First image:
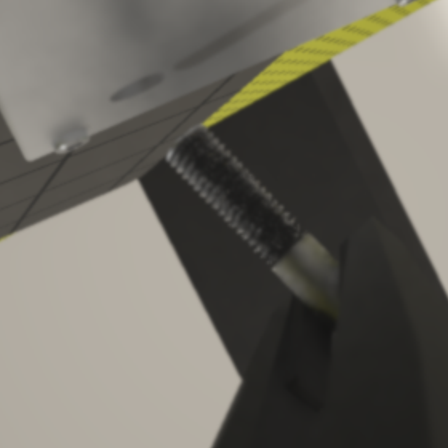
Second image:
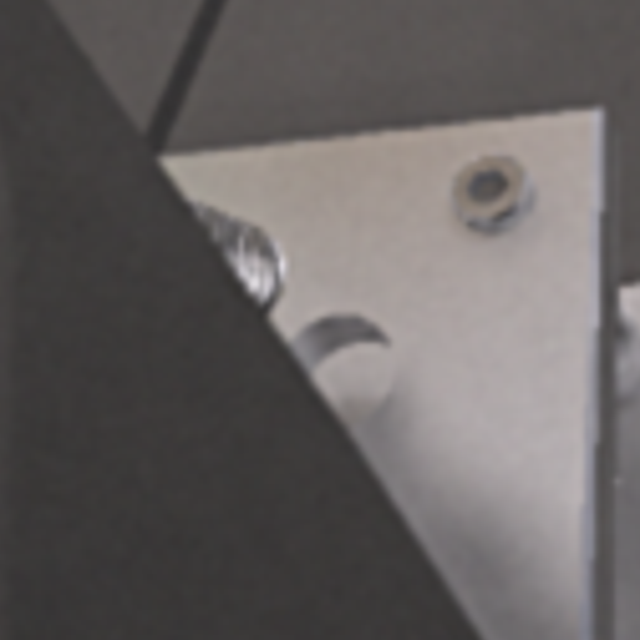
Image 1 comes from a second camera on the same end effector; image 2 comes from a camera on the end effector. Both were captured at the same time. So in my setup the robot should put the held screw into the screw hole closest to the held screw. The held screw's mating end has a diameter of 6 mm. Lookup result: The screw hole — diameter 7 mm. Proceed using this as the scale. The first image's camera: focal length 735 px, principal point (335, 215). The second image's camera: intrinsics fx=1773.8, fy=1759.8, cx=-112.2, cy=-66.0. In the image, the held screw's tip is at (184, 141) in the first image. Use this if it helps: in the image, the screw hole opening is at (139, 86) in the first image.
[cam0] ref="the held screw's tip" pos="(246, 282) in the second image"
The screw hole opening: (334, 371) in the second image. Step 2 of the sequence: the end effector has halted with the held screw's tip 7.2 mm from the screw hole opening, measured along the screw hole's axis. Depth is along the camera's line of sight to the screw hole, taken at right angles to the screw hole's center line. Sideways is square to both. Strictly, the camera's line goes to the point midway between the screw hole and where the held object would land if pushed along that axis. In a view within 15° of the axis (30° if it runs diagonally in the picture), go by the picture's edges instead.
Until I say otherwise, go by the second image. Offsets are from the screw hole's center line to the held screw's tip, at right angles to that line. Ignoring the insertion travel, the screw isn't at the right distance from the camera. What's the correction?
Bring it closer to the camera.
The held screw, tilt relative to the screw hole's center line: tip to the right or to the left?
right
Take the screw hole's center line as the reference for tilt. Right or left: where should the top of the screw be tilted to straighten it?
right
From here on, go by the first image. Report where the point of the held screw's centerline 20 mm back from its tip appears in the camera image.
(307, 268)
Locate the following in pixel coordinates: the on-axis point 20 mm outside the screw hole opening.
(222, 249)
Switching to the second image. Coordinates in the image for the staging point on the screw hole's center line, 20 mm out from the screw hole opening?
(162, 186)
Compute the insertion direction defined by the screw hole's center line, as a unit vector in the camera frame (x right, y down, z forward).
[0.56, 0.59, 0.58]
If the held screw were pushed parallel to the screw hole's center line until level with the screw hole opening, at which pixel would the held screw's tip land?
(303, 343)
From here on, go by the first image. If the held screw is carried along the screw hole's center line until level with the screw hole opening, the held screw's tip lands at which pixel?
(155, 84)
